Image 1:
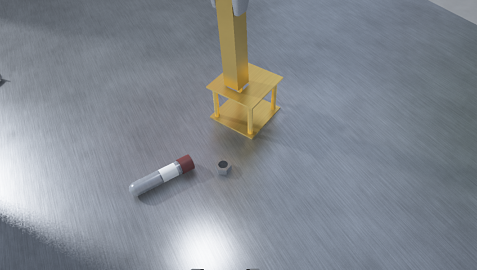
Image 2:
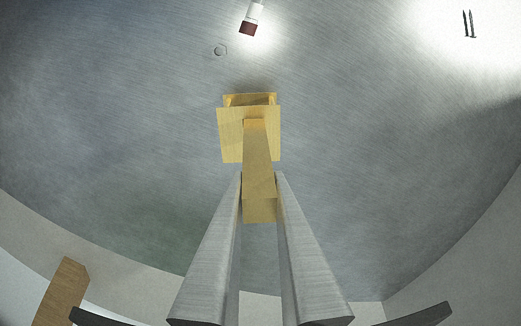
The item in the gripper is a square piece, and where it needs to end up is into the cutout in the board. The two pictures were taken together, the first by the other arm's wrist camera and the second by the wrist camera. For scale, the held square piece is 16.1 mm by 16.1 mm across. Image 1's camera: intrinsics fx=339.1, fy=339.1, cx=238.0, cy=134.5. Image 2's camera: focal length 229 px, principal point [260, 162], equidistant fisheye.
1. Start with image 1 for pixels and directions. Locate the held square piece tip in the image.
[236, 83]
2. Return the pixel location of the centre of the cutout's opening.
[238, 84]
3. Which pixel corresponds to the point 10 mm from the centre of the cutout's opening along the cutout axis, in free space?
[237, 76]
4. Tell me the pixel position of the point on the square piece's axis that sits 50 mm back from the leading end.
[233, 34]
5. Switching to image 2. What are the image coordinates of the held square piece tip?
[254, 127]
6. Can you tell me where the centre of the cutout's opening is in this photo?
[252, 127]
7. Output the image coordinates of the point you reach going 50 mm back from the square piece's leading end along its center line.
[256, 159]
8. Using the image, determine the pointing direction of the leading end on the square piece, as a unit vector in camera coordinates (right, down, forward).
[-0.05, -0.54, 0.84]
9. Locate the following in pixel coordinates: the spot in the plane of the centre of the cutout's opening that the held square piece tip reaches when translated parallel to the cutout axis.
[254, 127]
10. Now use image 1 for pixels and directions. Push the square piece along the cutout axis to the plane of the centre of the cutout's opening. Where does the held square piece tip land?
[236, 84]
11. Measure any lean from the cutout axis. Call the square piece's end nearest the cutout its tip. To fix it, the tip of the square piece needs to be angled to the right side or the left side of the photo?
It needs to be angled to the left side.
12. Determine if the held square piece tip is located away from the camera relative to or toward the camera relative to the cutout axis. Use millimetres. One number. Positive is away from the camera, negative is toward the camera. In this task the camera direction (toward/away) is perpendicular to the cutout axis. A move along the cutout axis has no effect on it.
0
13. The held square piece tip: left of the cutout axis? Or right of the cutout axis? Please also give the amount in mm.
left, 1 mm
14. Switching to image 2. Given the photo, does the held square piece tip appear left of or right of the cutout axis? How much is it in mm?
right, 1 mm
